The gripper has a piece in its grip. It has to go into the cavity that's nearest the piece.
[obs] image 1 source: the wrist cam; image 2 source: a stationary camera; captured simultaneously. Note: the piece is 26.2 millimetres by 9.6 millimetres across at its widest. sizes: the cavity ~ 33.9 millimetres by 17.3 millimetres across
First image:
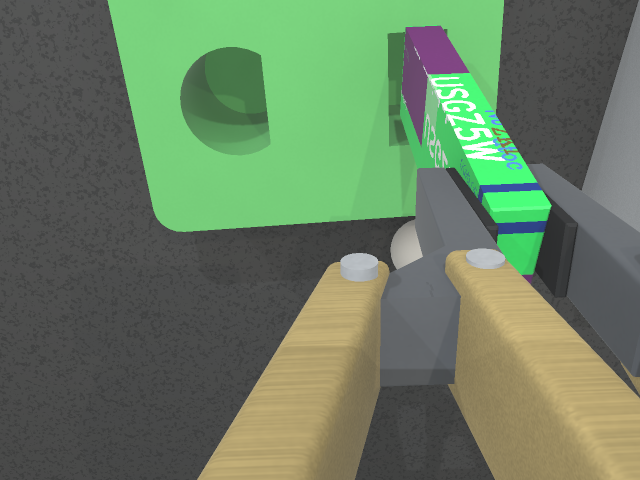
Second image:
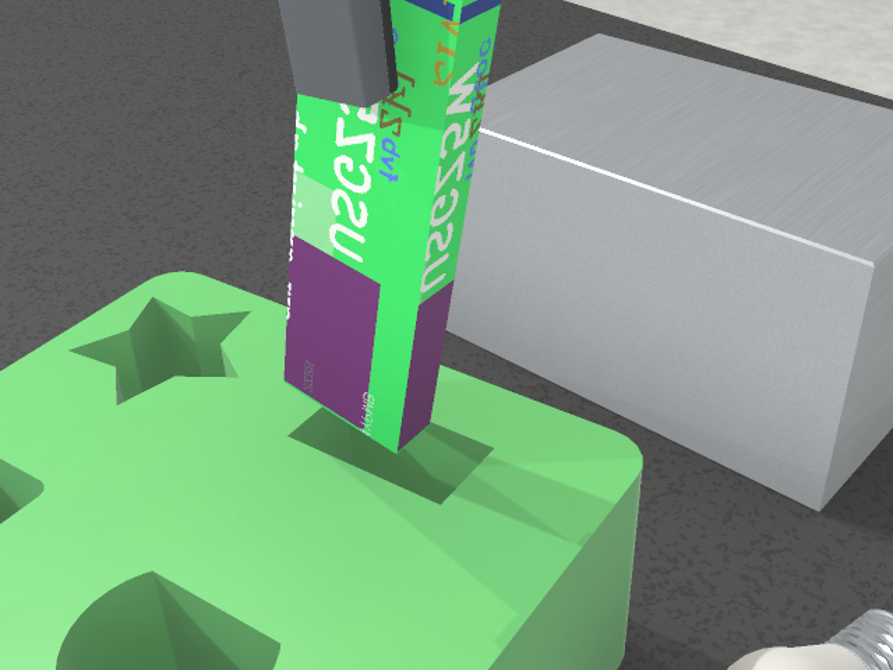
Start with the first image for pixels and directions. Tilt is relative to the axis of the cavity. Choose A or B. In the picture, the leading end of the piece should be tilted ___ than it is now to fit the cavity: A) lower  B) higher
A
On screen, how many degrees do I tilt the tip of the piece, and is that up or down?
10°, down
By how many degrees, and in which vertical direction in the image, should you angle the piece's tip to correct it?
10° down
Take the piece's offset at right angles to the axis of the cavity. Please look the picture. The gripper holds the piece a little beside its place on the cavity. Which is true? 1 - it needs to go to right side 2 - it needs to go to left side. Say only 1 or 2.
1
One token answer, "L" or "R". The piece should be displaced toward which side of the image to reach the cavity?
R
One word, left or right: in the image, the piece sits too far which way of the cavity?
left
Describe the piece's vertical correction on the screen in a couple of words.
Move it down
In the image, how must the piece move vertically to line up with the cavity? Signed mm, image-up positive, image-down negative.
-7 mm
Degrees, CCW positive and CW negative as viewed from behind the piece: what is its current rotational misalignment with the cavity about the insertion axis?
-2°
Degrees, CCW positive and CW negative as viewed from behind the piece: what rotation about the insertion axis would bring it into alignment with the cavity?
2°
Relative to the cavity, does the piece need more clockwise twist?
No.
